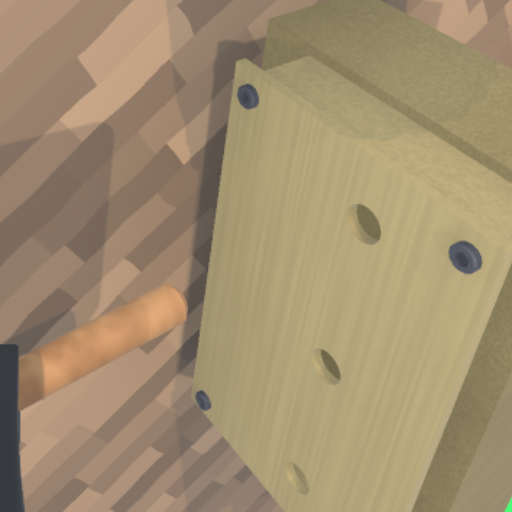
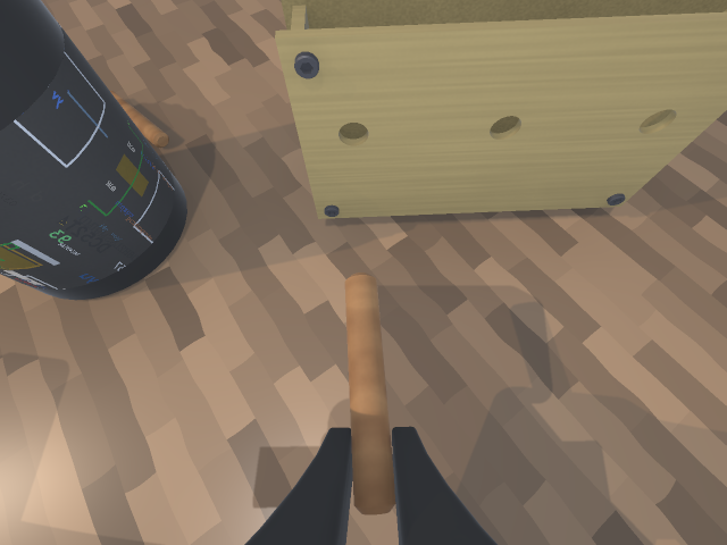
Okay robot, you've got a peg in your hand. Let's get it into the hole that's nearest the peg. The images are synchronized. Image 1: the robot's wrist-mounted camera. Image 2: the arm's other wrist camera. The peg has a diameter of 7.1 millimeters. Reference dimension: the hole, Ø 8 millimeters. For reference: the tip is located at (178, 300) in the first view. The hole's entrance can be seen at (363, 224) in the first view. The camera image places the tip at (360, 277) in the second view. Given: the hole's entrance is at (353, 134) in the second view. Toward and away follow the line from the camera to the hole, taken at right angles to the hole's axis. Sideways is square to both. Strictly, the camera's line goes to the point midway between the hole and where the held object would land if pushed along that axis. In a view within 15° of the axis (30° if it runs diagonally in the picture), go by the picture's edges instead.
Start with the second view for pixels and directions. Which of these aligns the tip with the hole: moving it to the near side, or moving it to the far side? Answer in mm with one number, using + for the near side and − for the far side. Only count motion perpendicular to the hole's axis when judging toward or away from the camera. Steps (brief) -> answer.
The second view: tip at (360, 277), hole at (353, 134)
The first view: tip at (178, 300), hole at (363, 224)
Let g be the gap along the axis, d the offset away from the second view's camera, and s the offset to the right in the second view
s ≈ 0.5 mm
In the second view it looks 29.5 mm out along the axis: 0.69 g + 0.72 d = 29.5
In the first view it looks -1.5 mm across the axis (down is positive): -0.83 d + 0.56 s = -1.5
Solving: g = 40.5 mm, d = 2.1 mm
Answer: 2.1

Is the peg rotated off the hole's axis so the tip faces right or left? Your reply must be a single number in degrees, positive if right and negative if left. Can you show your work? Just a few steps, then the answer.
Tip at (360, 277)
30 mm back along its center line: (370, 423)
If it were straight, that would be at (365, 424)
The difference has a component of 4.1 px right
At about 5.42 px/mm, that's 4.1 / 5.42 = 0.8 mm
Its rear end leans asin(0.8 / 30) = 2° that way, so its tip points left
Answer: -2

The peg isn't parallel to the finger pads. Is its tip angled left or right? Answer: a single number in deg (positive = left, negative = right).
3

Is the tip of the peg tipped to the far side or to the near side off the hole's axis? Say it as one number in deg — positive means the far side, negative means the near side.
2

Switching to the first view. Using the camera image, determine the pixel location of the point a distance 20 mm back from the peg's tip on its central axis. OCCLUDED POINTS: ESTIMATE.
(79, 352)

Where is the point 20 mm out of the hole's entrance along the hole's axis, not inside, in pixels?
(281, 262)

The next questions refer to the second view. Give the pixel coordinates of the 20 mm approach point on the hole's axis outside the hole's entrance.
(355, 196)

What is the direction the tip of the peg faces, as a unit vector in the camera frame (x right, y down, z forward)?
[-0.06, -0.89, 0.45]

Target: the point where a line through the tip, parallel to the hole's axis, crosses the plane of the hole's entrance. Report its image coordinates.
(355, 140)

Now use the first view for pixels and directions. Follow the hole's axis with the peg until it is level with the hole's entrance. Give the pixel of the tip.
(354, 219)
